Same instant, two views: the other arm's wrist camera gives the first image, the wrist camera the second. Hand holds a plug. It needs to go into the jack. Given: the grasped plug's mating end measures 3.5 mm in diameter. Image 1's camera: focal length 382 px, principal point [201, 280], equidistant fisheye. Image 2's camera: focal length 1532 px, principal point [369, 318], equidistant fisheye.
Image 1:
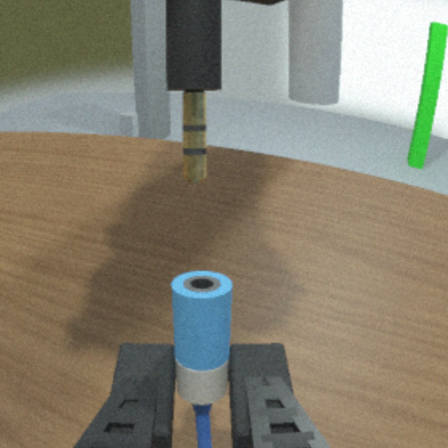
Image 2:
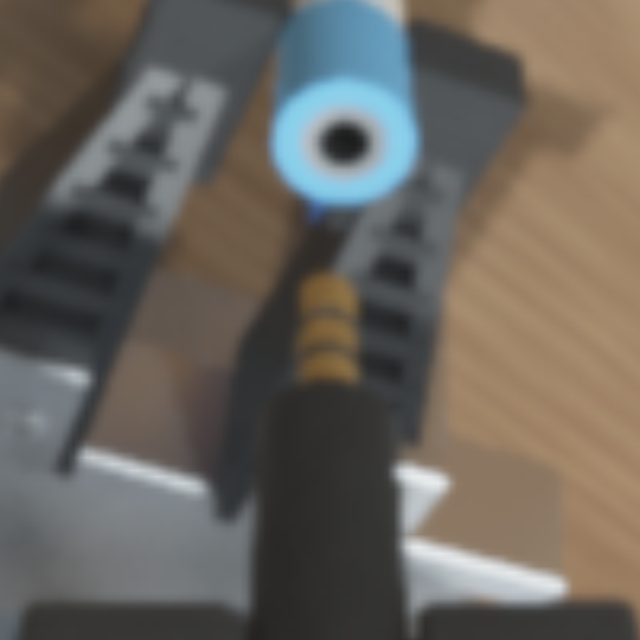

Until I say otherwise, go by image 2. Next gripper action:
Shift the plug 1.3 mm to the right. Then push it straight in.
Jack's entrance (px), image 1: [201, 283]
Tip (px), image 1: [195, 181]
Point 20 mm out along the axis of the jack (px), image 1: [201, 167]
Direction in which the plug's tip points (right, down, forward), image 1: [0.01, 0.90, 0.43]
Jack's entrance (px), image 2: [344, 143]
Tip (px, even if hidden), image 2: [327, 291]
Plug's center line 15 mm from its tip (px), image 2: [327, 444]
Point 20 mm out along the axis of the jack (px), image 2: [348, 304]
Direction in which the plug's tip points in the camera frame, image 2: [-0.02, -0.59, 0.80]
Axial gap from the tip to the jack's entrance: 18.0 mm
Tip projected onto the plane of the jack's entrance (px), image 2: [326, 148]
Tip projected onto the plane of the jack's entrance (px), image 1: [195, 286]
